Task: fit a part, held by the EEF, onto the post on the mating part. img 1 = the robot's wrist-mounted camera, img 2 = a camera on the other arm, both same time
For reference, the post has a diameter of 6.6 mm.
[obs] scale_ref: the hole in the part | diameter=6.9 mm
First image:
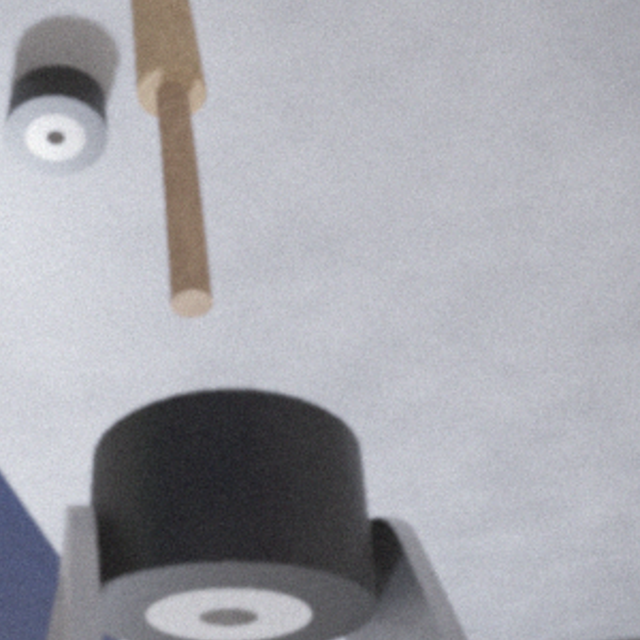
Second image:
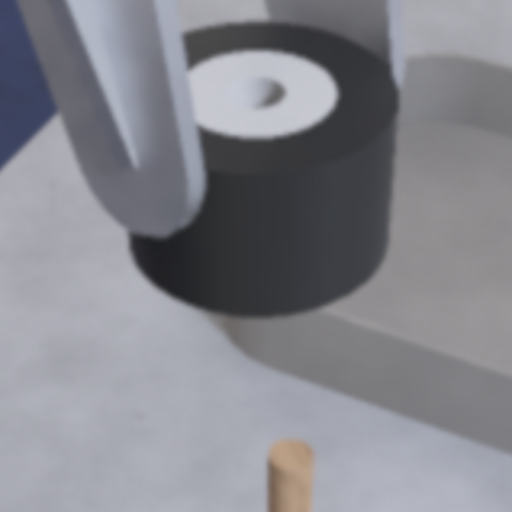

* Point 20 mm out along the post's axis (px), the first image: [198, 416]
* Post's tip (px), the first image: [191, 304]
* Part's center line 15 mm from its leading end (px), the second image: [257, 132]
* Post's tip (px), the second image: [291, 454]

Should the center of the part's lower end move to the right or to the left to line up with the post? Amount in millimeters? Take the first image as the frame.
Left, 3.4 mm
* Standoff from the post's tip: 30.9 mm
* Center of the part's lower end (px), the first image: [227, 460]

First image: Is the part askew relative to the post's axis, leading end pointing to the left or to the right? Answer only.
Right
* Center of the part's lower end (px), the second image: [258, 240]
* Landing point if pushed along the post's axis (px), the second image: [257, 424]
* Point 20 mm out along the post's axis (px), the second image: [294, 340]
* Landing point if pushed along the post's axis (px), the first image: [212, 271]

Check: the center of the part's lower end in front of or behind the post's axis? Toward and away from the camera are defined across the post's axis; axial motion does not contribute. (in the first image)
In front

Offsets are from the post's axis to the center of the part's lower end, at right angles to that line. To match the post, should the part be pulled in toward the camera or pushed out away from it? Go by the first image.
Pushed out

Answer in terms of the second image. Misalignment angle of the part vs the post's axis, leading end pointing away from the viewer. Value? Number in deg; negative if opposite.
1.2
